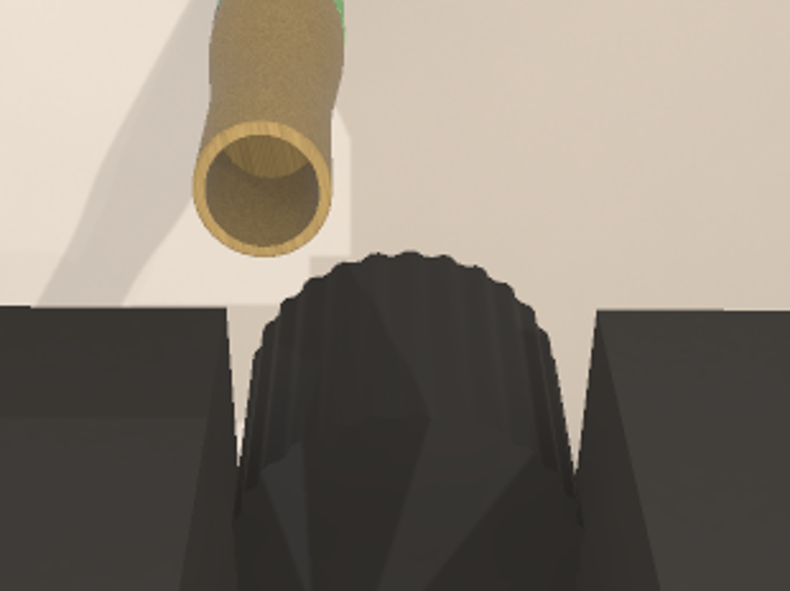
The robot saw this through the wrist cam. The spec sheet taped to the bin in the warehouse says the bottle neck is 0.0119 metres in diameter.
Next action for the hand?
Swing the gripped lid's rear end 6.4° nearer to the camera, pivoting on its leading end. Shift the gripped lid 0.0099 m to the left and 0.0031 m further from the camera. Then guide it straight on.
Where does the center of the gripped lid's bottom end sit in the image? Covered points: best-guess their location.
(403, 388)
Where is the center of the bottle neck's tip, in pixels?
(262, 192)
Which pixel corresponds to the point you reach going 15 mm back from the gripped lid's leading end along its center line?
(406, 554)
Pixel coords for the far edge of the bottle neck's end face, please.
(263, 258)
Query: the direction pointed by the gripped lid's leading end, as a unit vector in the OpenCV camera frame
[0.00, -0.66, 0.75]
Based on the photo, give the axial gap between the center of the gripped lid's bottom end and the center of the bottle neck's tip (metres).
0.0417 m
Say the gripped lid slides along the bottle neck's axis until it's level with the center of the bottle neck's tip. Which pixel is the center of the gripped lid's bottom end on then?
(379, 157)
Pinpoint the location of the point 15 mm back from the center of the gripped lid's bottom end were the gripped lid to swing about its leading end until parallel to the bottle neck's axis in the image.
(417, 528)
